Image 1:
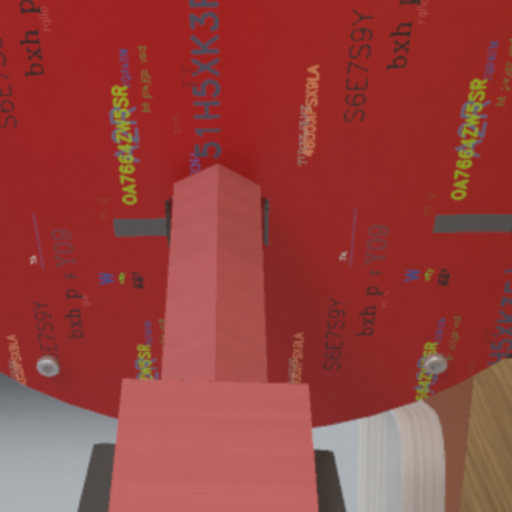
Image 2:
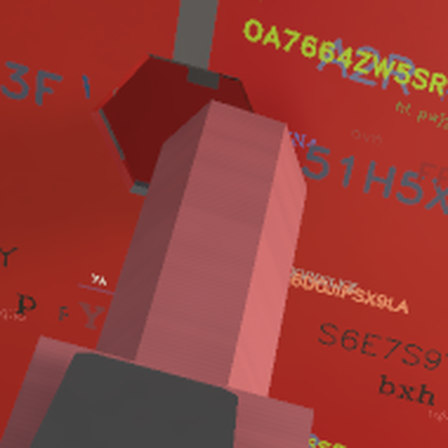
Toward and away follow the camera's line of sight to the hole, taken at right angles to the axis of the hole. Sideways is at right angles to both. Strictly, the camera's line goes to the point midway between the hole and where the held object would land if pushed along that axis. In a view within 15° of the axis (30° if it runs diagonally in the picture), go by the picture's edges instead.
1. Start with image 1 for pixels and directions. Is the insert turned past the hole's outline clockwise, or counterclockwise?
clockwise

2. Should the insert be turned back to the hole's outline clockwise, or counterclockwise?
counterclockwise

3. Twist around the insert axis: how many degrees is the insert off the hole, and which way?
3°, clockwise

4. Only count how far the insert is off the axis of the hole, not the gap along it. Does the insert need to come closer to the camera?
No.

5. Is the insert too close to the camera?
Yes.
